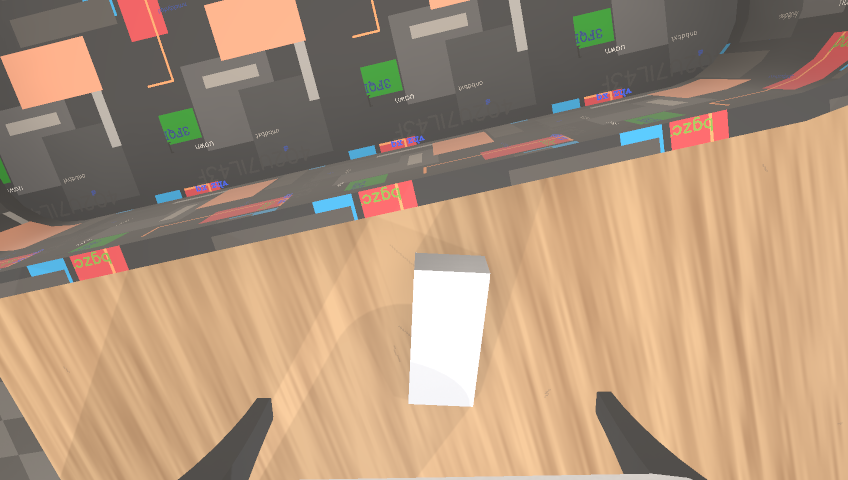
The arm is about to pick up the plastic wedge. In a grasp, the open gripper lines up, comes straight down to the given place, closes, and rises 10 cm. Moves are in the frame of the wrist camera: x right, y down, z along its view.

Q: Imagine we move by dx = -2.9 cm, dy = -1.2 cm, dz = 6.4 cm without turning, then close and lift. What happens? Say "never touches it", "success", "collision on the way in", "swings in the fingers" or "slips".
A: collision on the way in

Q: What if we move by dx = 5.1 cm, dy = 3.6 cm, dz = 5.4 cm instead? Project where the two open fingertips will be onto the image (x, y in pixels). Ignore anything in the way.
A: [443, 460] and [685, 456]

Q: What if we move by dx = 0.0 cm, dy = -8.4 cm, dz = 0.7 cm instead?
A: [278, 117] and [588, 109]
